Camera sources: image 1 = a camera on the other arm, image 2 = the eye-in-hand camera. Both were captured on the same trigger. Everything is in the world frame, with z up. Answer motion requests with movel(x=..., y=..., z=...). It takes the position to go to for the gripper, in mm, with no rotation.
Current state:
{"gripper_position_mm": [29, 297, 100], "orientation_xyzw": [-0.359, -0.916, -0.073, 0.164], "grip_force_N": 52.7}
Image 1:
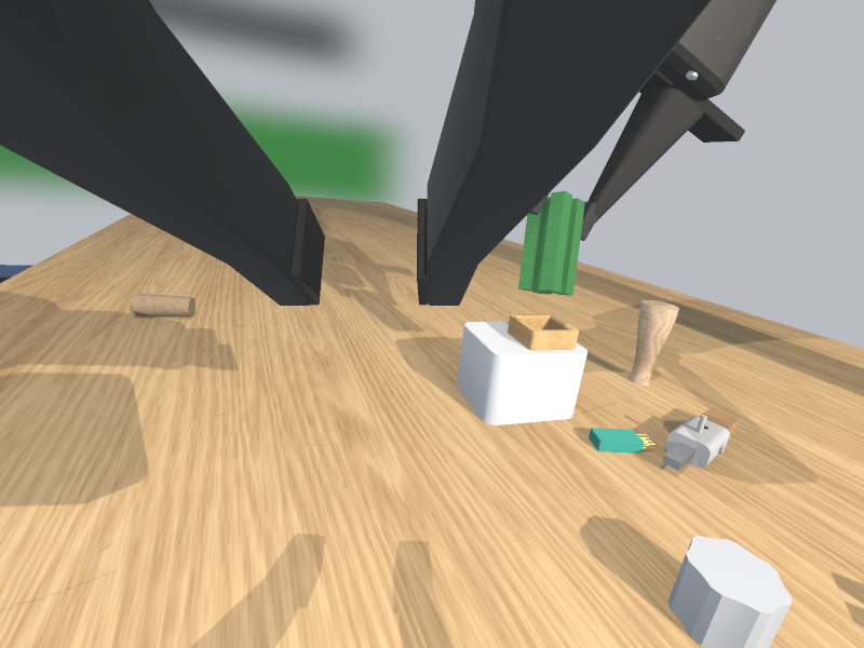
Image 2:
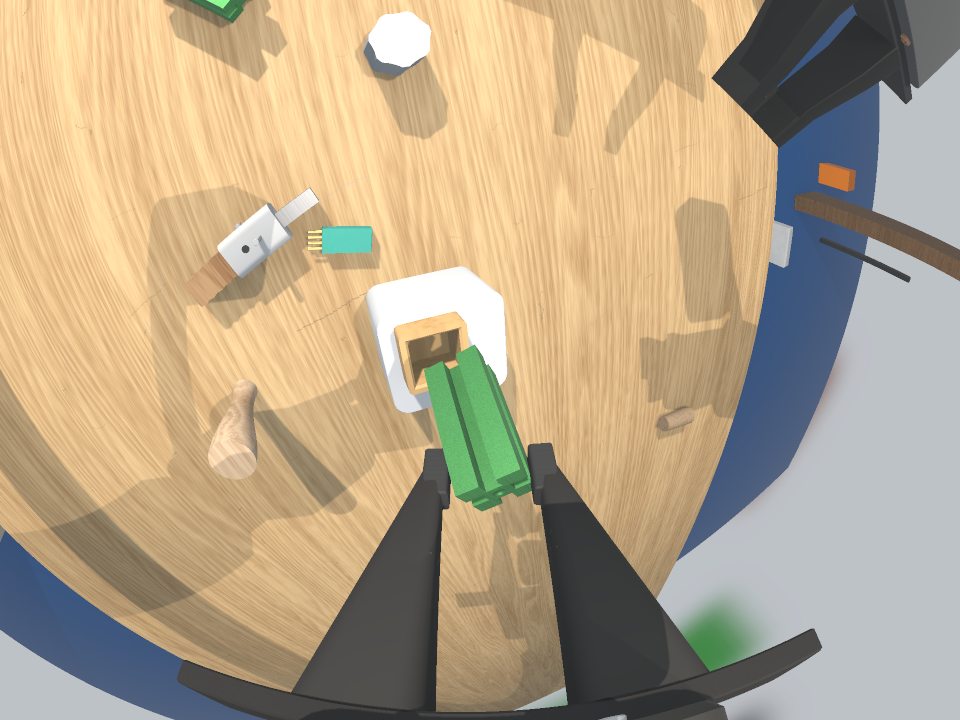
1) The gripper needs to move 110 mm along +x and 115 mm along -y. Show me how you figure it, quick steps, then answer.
Now at [29, 297, 100]
Move by [110, -115, 0]
x: 29 + 110 = 139
y: 297 - 115 = 182
z: 100 + 0 = 100
=> movel(x=139, y=182, z=100)

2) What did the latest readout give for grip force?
52.7 N
